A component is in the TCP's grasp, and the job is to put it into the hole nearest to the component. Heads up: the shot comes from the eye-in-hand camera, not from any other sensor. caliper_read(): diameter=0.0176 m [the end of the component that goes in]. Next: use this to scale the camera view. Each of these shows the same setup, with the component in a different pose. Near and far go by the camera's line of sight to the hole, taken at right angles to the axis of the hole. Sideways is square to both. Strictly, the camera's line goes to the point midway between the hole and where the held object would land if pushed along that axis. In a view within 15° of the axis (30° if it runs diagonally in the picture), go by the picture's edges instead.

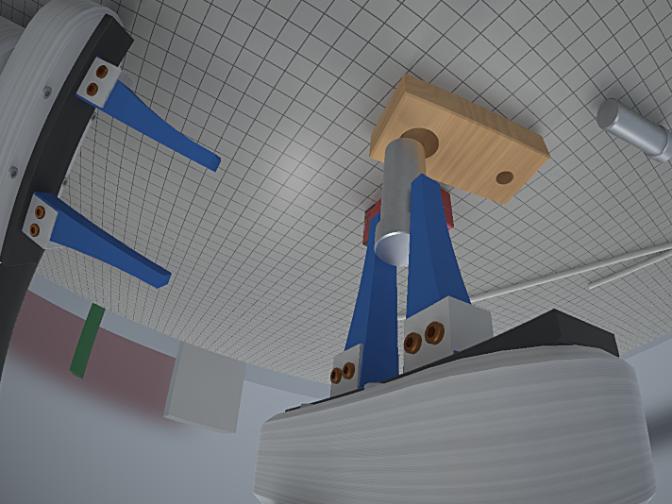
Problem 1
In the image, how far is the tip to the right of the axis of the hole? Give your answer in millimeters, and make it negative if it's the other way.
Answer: -6.3
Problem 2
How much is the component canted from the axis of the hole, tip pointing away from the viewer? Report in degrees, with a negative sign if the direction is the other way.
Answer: 1
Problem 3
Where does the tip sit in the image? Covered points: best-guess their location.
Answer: [404, 152]
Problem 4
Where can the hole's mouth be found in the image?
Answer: [418, 144]

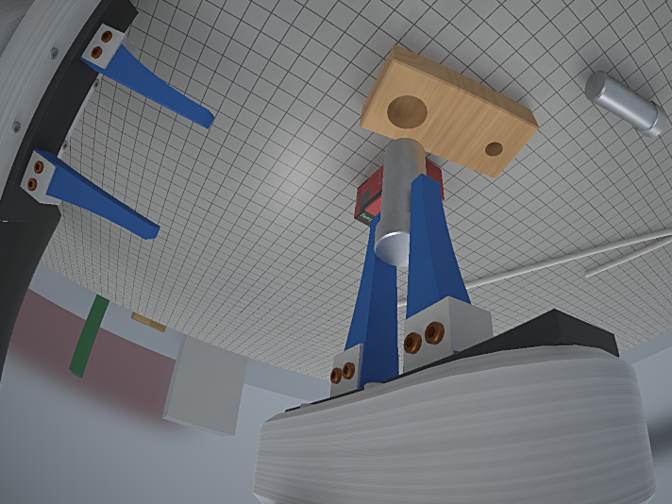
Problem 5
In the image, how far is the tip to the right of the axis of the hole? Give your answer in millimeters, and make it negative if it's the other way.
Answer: -1.2
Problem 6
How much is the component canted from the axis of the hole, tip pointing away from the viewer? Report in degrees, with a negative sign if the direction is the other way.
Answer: 0
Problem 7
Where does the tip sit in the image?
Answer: [404, 152]
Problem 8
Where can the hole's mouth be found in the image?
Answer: [407, 112]

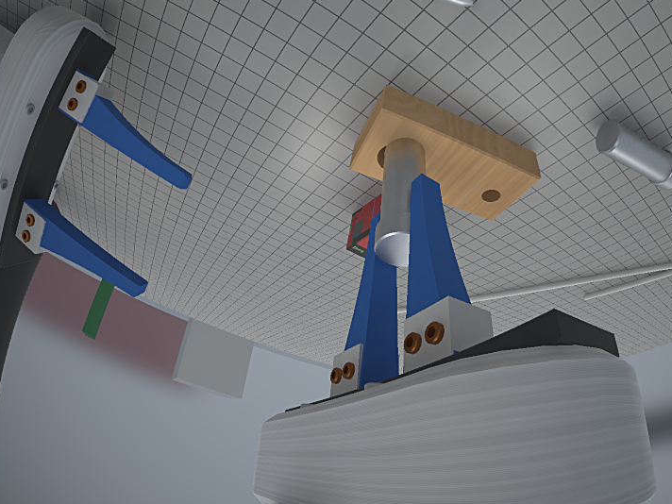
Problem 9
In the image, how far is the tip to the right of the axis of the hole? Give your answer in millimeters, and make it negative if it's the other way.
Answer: 2.6
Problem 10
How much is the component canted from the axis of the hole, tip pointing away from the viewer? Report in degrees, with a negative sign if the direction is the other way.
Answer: 5
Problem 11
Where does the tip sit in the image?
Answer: [404, 152]
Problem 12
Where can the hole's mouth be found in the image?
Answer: [398, 159]

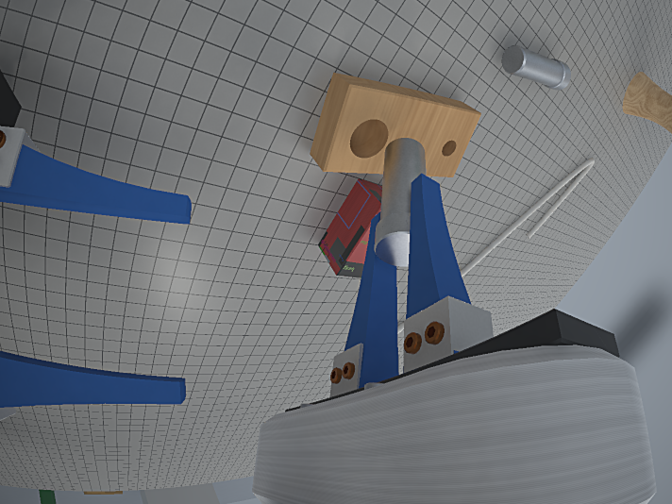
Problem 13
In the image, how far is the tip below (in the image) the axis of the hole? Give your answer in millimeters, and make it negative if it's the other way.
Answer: -6.0
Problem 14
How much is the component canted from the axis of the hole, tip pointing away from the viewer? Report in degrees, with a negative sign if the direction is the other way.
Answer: 16
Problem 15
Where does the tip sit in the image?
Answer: [404, 152]
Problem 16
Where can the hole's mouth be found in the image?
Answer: [369, 139]

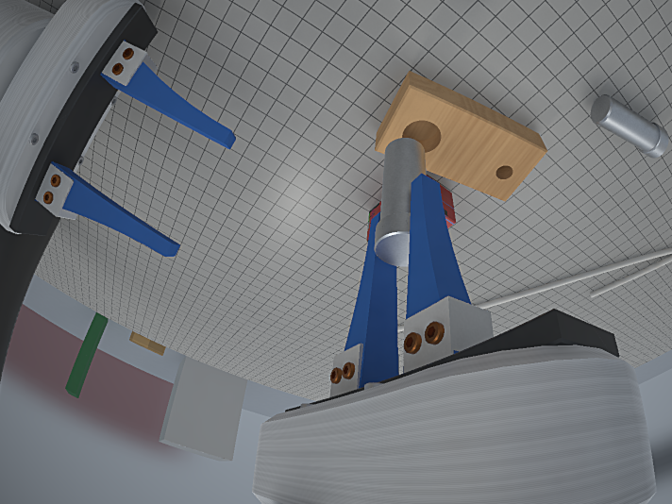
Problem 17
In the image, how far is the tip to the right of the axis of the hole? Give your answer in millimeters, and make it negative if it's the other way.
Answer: -8.1
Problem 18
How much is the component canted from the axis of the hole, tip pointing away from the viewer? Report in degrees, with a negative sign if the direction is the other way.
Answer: -4
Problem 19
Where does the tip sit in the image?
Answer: [404, 152]
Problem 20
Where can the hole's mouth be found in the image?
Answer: [421, 137]

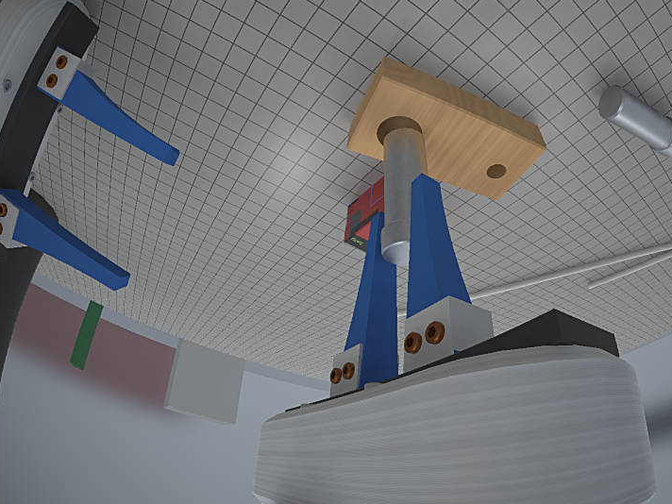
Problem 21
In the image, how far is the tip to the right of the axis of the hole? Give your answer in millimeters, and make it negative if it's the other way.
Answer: 2.0
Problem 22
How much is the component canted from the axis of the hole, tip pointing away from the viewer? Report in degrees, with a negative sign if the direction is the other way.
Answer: -8
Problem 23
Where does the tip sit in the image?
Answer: [404, 140]
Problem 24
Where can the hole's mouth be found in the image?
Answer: [399, 134]

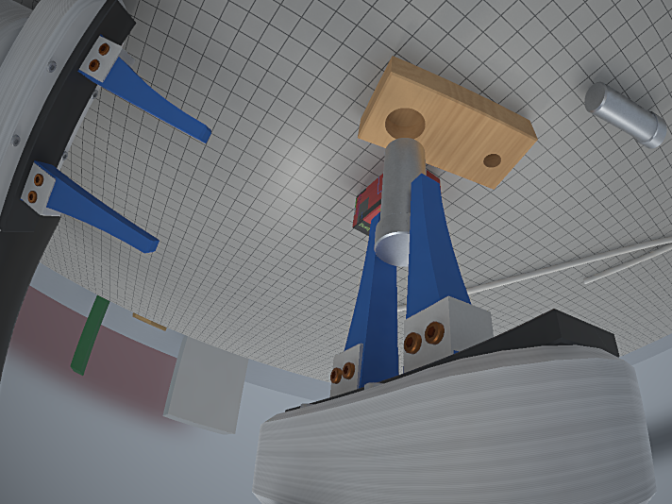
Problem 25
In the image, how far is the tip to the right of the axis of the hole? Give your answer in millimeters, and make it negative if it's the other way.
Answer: 0.0
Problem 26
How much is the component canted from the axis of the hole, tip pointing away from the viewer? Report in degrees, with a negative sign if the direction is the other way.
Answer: 0
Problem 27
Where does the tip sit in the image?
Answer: [404, 152]
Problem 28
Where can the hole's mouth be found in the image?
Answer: [405, 124]

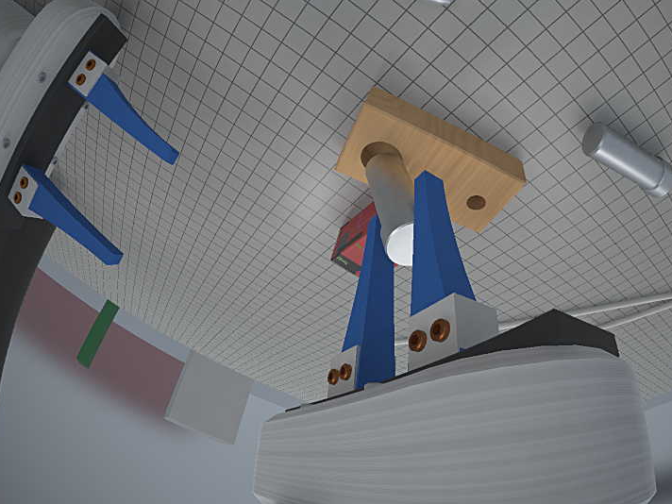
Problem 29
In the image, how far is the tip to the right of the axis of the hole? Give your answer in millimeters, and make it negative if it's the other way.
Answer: 2.3
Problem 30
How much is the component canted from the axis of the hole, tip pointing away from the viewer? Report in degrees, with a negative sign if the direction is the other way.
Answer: 12
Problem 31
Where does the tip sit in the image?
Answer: [384, 168]
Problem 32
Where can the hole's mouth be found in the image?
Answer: [381, 159]
